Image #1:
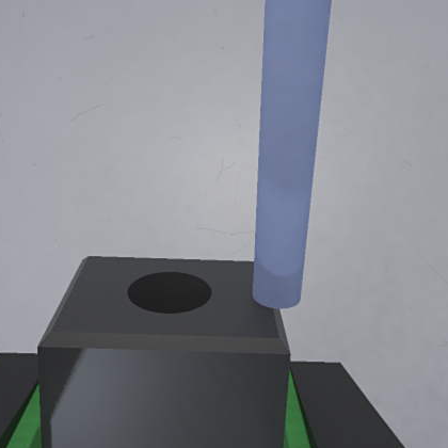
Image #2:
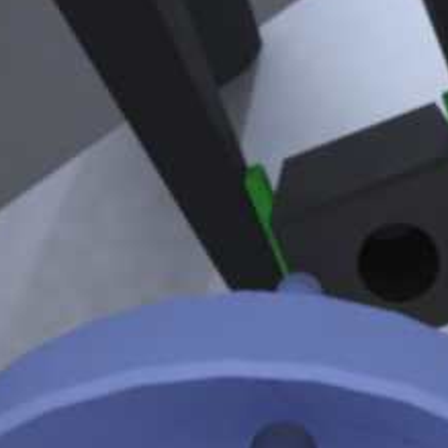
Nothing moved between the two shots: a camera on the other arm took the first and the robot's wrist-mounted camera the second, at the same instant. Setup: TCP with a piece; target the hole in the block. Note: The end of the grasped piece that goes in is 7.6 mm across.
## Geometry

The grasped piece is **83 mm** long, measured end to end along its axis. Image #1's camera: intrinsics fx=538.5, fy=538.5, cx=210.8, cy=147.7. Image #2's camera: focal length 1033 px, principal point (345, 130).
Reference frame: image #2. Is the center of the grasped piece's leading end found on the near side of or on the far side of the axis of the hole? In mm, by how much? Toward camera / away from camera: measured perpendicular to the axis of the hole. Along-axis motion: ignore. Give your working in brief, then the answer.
Image #2: leading end at (299, 294), hole at (398, 262)
Image #1: leading end at (276, 296), hole at (169, 291)
Let g be the gap along the axis, d the offset away from image #2's camera, and s the offset to the right in image #2
s ≈ -13.1 mm
In image #2 it looks 1.4 mm out along the axis: 0.3 g + 0.94 d + 0.16 s = 1.4
In image #1 it looks -0.6 mm out along the axis: 0.88 g + 0.44 d + 0.18 s = -0.6
Solving: g = 0.2 mm, d = 3.7 mm
Final answer: Far side, 3.7 mm
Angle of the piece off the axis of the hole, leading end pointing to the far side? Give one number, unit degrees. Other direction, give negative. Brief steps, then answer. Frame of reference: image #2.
Leading end at (299, 294)
30 mm back along its center line: (289, 390)
If it were straight, that would be at (289, 390)
The difference has a component of 0.0 px to the far side
At about 9.33 px/mm, that's 0.0 / 9.33 = 0.0 mm
Its tail end leans asin(0.0 / 30) = 0° that way
Final answer: 0
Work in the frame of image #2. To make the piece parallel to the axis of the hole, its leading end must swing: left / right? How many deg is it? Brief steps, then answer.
Leading end at (299, 294)
30 mm back along its center line: (289, 390)
If it were straight, that would be at (289, 390)
The difference has a component of 0.0 px right
At about 9.88 px/mm, that's 0.0 / 9.88 = 0.0 mm
Its tail end leans asin(0.0 / 30) = 0° that way
Final answer: 0°
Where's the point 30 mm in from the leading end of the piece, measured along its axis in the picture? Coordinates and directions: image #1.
(293, 56)
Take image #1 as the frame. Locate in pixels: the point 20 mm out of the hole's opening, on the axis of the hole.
(173, 138)
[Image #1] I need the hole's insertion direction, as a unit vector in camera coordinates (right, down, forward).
[-0.04, 0.97, 0.23]
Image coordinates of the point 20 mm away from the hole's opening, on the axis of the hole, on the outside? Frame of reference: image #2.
(409, 315)
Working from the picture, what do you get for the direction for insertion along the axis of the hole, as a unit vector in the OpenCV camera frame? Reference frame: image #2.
[-0.01, -0.17, 0.99]
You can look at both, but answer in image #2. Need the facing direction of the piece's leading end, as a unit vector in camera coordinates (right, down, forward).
[-0.01, -0.17, 0.99]
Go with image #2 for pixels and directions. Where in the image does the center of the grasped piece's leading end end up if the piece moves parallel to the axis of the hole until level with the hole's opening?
(299, 294)
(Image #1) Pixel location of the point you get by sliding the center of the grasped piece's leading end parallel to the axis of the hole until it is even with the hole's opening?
(276, 297)
